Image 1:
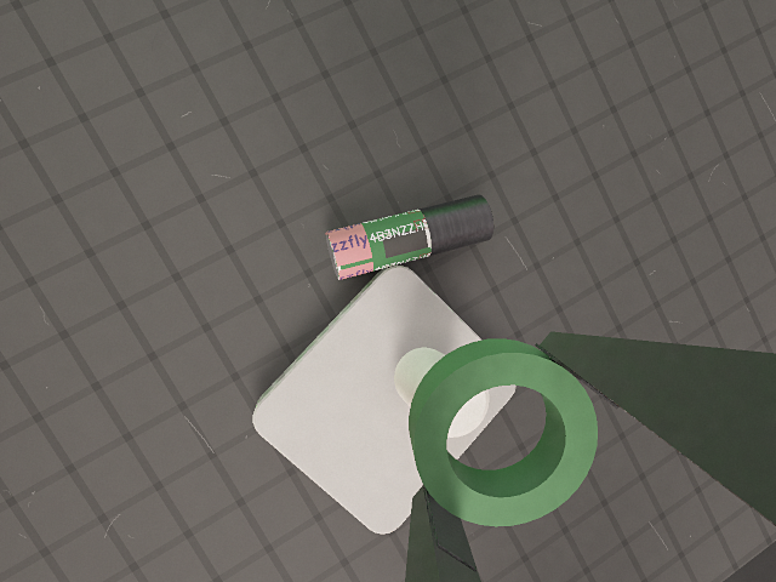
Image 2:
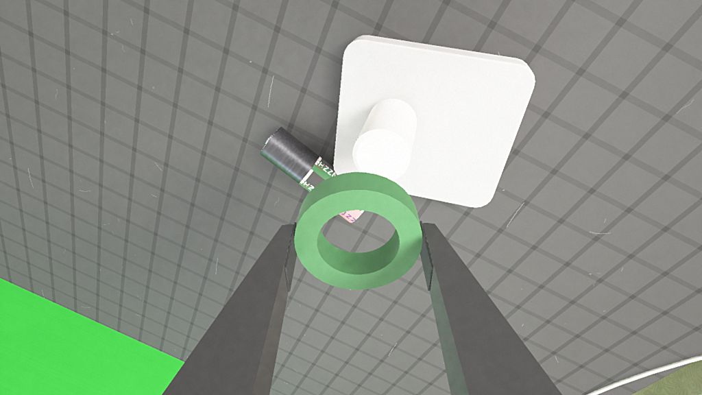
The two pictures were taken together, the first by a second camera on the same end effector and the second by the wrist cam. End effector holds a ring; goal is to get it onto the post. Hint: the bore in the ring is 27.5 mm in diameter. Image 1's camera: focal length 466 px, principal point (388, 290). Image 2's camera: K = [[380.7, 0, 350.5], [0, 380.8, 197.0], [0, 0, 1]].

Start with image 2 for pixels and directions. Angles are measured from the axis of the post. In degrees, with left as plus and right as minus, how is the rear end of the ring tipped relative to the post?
-11°

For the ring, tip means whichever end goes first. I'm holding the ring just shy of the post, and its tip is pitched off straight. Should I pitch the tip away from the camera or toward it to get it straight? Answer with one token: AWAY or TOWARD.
TOWARD

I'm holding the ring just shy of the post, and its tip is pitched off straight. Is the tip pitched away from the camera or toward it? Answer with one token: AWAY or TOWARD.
AWAY

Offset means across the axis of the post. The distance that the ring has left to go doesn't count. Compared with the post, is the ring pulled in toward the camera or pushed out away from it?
Pushed out

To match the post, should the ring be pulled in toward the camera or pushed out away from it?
Pulled in
